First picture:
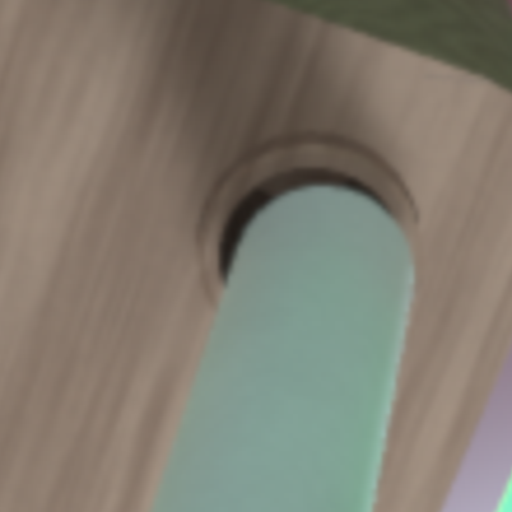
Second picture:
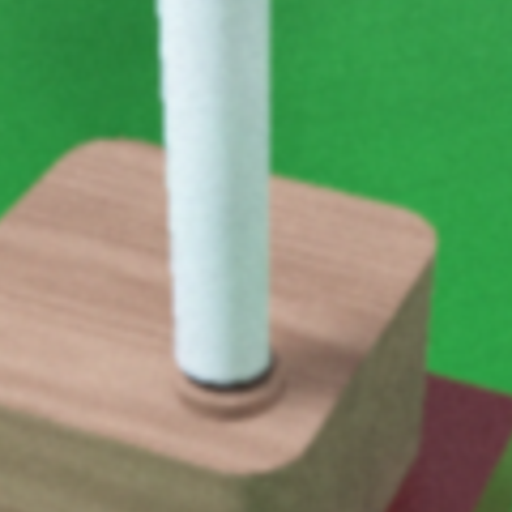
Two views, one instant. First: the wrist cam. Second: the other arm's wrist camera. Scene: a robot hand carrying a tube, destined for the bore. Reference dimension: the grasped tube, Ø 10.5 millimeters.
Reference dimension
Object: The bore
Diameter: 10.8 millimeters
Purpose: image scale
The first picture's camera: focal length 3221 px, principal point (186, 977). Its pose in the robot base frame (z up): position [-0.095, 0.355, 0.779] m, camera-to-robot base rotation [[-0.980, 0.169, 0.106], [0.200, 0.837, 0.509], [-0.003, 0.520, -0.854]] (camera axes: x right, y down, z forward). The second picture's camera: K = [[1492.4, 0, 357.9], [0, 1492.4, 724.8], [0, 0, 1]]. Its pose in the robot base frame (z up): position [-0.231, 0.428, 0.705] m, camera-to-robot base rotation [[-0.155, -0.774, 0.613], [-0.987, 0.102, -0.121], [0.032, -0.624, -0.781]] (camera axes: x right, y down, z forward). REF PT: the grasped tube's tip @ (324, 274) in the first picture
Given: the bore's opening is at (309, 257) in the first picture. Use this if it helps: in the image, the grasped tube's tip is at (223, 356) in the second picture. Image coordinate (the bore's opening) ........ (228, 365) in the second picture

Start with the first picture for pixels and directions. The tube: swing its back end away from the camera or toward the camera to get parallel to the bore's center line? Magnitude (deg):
Away, 1°
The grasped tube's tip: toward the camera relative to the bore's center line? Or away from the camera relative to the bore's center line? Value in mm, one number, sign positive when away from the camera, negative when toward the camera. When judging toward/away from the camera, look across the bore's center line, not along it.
0.5
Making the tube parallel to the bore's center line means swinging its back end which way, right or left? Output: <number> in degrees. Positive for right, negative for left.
7
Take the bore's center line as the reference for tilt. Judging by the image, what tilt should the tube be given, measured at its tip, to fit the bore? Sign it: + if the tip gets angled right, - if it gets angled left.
-7°
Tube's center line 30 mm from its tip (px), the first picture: (274, 468)
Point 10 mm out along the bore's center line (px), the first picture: (315, 315)
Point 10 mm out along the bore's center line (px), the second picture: (225, 292)
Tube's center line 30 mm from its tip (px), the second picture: (217, 94)
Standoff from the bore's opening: 1.8 mm
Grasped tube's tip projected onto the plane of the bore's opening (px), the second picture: (224, 369)
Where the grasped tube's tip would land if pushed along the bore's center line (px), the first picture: (323, 264)
